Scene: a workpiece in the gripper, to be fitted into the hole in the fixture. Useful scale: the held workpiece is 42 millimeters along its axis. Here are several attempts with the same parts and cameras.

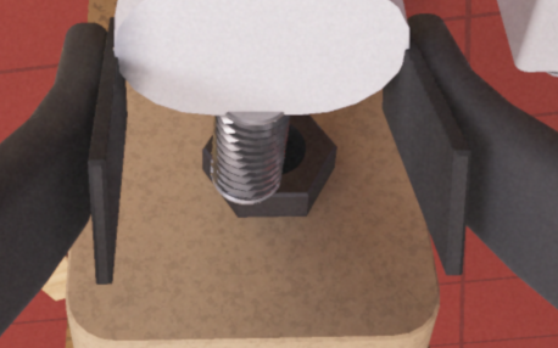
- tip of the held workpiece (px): (245, 176)
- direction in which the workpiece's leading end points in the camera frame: [-0.02, 0.69, 0.73]

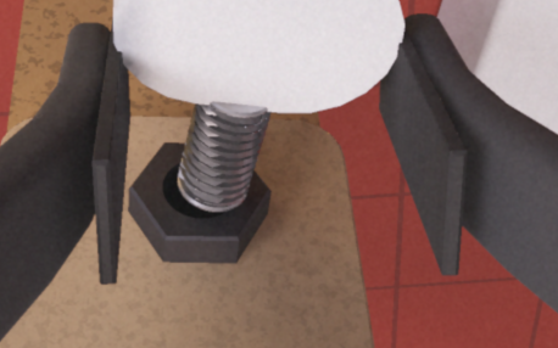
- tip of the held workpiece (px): (211, 186)
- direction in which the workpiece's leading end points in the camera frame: [-0.17, 0.77, 0.61]

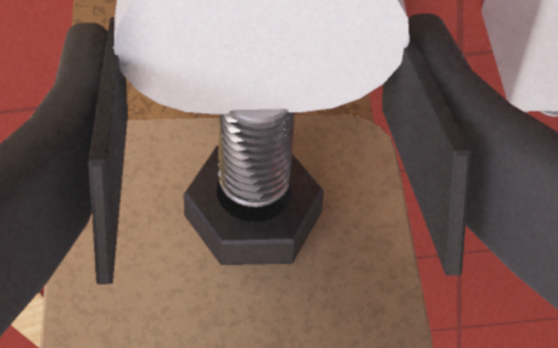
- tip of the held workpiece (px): (254, 179)
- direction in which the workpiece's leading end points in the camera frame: [0.02, 0.71, 0.70]

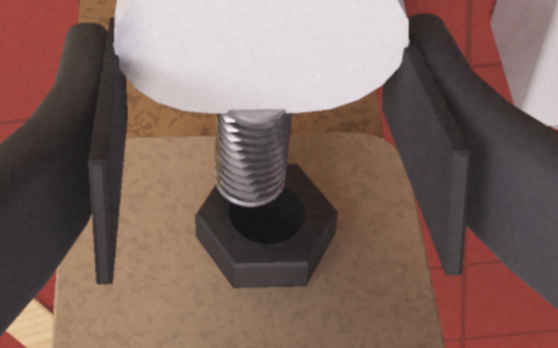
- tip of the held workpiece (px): (249, 179)
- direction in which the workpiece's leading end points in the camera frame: [0.00, 0.71, 0.70]

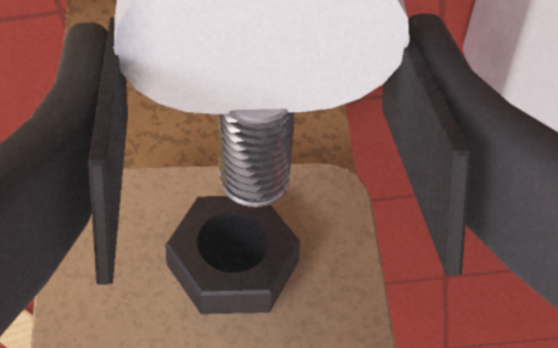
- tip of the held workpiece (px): (254, 179)
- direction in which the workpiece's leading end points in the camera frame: [0.02, 0.71, 0.70]
